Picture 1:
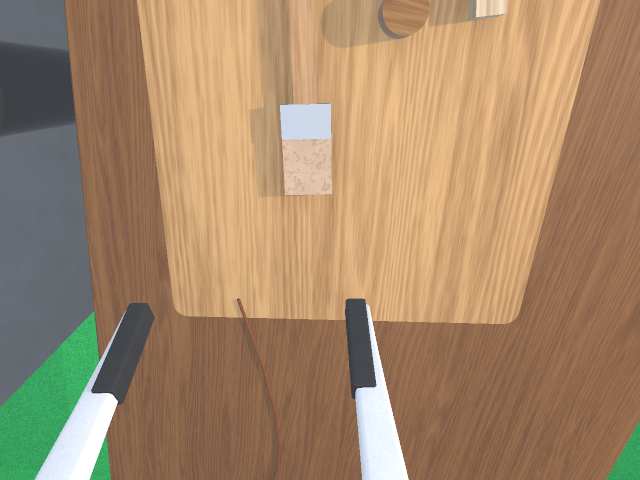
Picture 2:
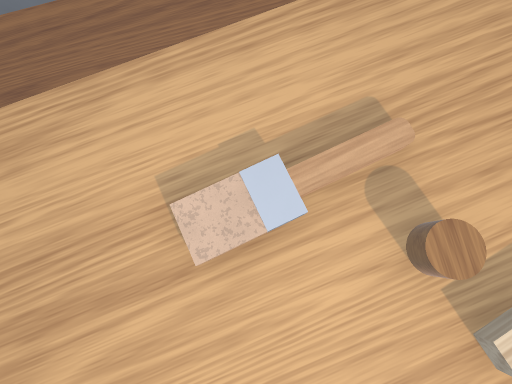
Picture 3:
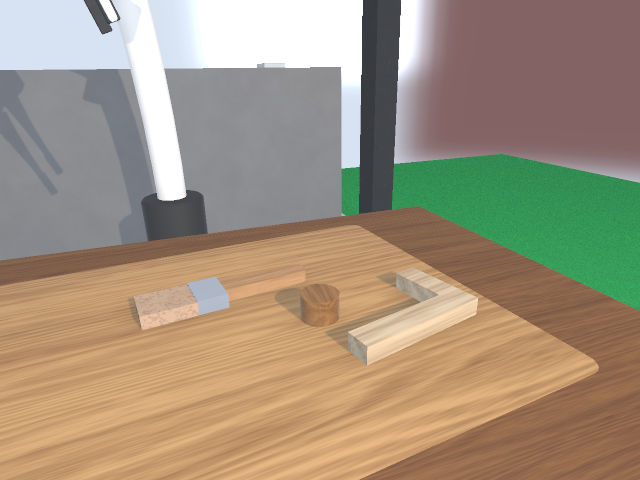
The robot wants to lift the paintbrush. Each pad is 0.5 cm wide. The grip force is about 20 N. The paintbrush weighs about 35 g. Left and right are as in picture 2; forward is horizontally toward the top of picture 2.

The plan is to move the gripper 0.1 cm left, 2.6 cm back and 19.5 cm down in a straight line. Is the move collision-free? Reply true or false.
true
